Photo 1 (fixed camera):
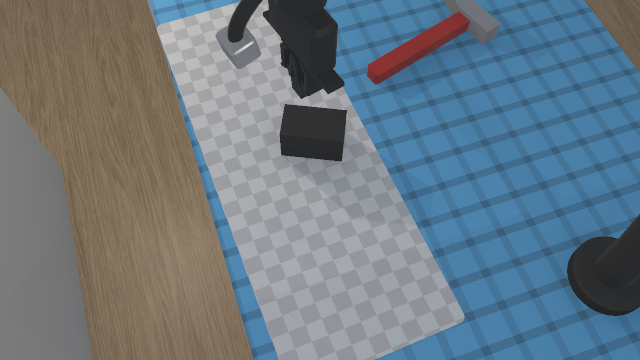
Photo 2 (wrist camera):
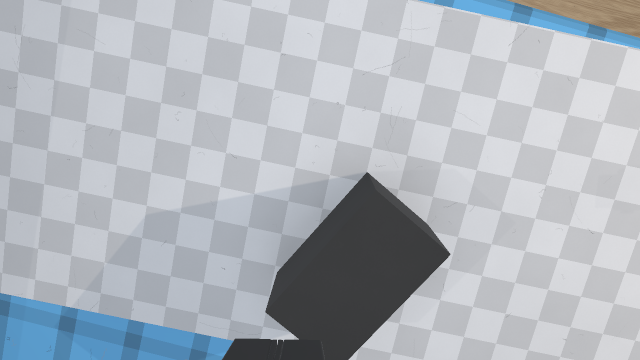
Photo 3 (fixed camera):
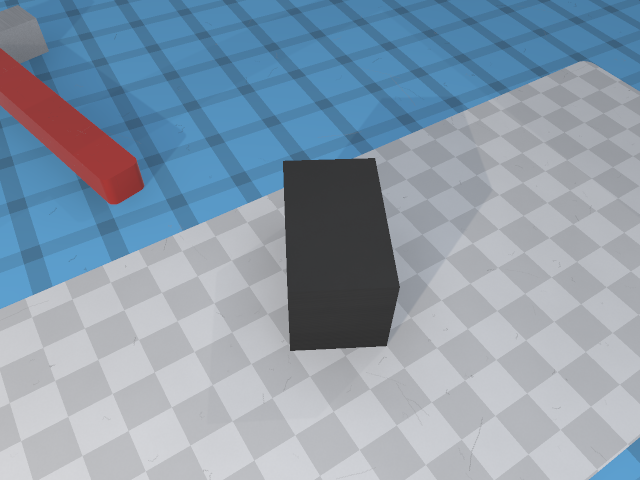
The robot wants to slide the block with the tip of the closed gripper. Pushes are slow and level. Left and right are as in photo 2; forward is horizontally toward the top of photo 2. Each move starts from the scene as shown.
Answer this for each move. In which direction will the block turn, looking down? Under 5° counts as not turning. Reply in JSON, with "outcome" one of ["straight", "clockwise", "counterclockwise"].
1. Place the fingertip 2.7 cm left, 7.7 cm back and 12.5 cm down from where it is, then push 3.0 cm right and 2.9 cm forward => {"outcome": "straight"}
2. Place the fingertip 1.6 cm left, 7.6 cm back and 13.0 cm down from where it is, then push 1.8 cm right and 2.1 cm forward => {"outcome": "straight"}
